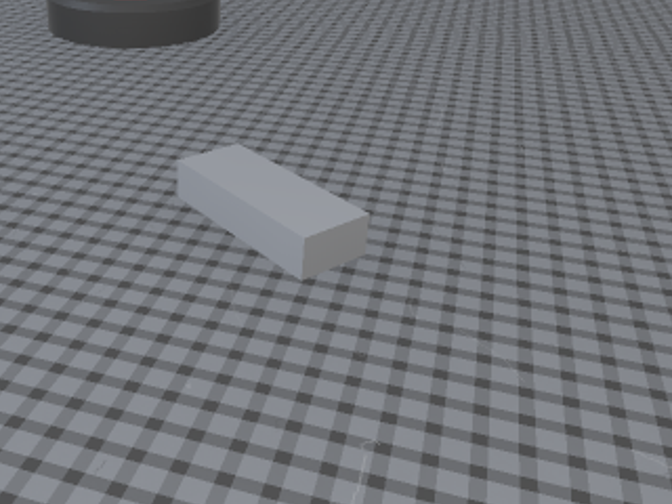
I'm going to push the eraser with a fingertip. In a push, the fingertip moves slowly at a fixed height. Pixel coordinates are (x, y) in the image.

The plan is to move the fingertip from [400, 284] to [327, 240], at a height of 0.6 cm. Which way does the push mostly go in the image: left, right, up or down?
left

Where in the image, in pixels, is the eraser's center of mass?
[266, 204]

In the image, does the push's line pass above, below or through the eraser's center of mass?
Through it

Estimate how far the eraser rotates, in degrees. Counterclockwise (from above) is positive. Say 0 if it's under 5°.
0
